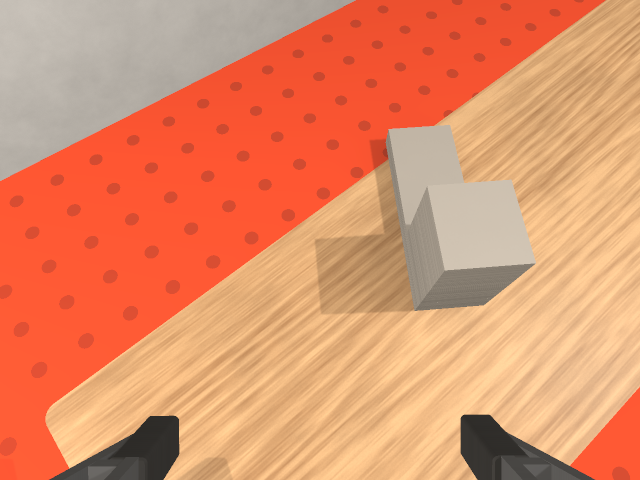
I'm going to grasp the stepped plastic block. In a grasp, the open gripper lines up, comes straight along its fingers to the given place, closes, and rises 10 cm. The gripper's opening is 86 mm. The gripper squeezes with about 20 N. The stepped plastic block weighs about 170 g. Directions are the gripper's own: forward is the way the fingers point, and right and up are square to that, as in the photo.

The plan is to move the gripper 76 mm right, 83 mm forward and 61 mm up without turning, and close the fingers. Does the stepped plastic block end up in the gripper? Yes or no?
Yes

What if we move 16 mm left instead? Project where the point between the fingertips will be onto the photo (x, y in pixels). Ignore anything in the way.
(268, 435)

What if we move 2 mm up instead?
(319, 427)

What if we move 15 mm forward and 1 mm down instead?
(319, 418)

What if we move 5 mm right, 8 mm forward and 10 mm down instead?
(335, 453)

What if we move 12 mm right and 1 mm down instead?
(358, 437)

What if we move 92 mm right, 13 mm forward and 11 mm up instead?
(595, 385)

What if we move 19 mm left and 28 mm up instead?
(256, 343)
